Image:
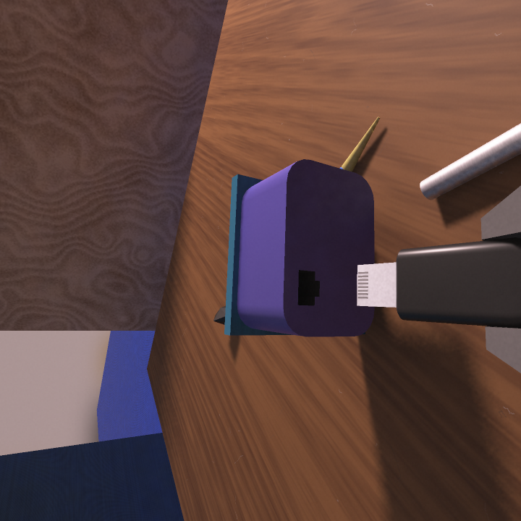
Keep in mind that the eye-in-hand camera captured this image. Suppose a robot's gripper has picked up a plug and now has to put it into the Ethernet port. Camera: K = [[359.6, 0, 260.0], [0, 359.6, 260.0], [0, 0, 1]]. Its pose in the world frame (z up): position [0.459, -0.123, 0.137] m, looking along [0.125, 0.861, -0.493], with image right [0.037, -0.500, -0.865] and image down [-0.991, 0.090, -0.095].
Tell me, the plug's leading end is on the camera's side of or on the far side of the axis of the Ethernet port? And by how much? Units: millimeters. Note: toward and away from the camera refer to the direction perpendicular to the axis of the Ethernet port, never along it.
0 mm
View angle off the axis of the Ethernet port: 37.4°
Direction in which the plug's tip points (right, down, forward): [-0.59, 0.07, 0.81]
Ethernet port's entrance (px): (306, 288)
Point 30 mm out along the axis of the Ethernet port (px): (371, 285)
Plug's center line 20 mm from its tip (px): (430, 285)
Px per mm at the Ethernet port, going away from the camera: 2.2
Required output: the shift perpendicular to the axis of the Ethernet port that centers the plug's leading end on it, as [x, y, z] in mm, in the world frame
[0.1, 0.0, -0.1]
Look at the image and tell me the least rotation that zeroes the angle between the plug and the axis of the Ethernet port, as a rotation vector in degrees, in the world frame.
[-6, 0, 1]
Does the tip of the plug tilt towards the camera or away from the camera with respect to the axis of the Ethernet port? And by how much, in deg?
5.9° towards
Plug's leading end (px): (363, 286)
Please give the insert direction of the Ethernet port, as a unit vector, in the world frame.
[0.00, 1.00, 0.00]
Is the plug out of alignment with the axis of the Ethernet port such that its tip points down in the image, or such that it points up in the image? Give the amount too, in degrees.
1.1° up
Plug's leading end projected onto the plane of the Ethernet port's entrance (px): (306, 288)
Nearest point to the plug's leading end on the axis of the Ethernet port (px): (364, 285)
